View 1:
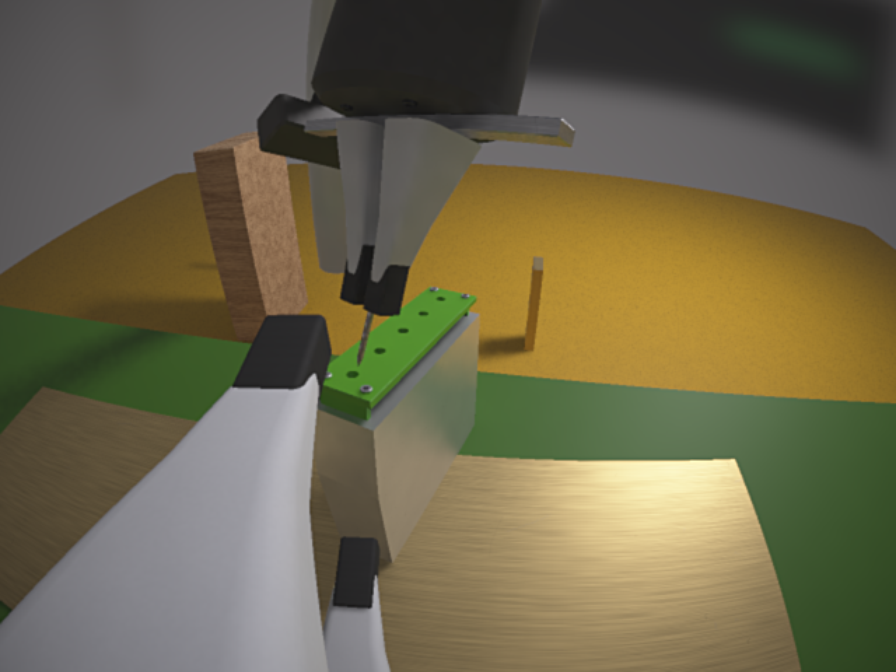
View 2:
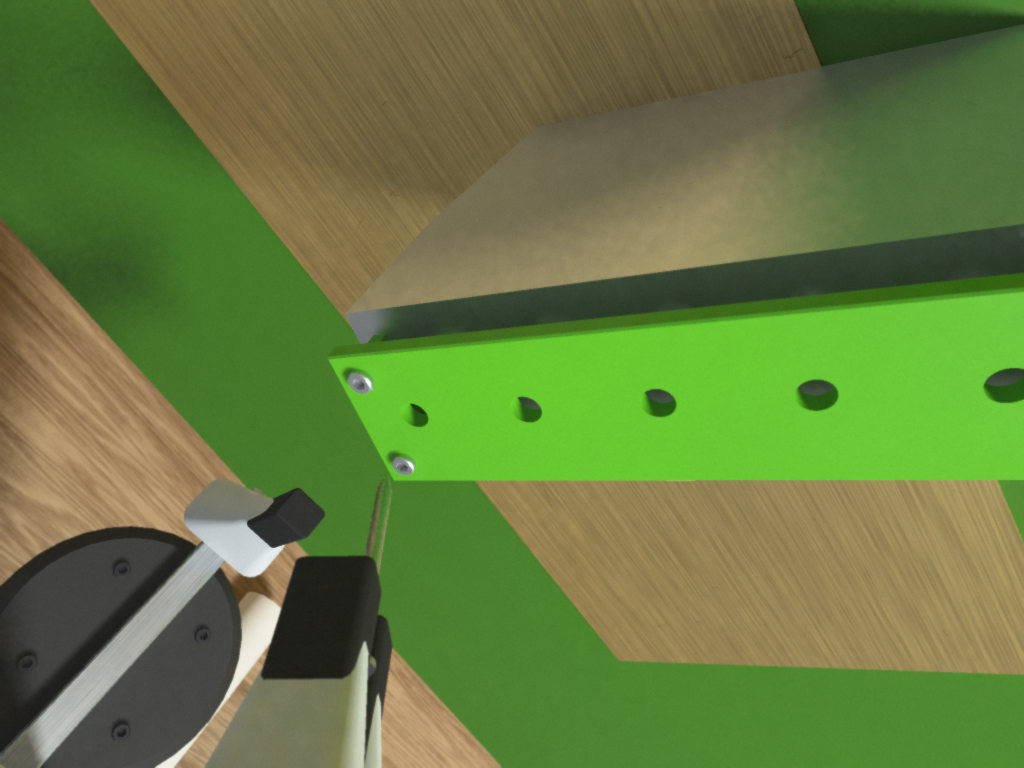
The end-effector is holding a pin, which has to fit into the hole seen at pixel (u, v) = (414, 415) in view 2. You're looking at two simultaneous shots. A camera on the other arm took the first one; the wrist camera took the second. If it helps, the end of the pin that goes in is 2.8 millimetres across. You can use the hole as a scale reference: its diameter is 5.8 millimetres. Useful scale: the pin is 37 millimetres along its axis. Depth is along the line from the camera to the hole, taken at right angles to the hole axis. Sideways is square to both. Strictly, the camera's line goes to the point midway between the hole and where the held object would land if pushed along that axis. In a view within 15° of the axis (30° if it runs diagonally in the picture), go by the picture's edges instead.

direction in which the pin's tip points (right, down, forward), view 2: [-0.01, -0.65, 0.76]
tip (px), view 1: (358,366)
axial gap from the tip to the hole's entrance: 8.7 mm
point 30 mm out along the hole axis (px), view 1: (348,311)
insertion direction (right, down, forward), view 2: [0.30, -0.60, 0.74]
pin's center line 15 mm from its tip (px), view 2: (375,541)
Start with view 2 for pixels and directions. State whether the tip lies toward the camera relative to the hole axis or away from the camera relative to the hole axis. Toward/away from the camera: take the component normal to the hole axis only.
away
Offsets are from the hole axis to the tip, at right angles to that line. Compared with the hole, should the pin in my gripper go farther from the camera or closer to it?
It should go closer to the camera.
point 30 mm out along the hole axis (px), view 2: (334,539)
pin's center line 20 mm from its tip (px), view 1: (368,320)
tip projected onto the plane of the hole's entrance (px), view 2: (406,442)
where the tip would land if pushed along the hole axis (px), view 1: (359,384)
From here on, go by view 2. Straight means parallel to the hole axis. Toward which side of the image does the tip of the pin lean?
Left
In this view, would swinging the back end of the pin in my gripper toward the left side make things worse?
No
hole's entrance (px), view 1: (352,374)
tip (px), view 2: (387,474)
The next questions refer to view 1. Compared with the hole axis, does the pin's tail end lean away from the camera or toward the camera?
away
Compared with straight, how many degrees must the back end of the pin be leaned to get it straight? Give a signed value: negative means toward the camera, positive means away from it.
-9.5°
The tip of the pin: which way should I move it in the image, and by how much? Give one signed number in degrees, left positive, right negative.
-15.7°
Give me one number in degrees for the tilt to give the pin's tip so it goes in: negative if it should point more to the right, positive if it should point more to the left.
-15.7°
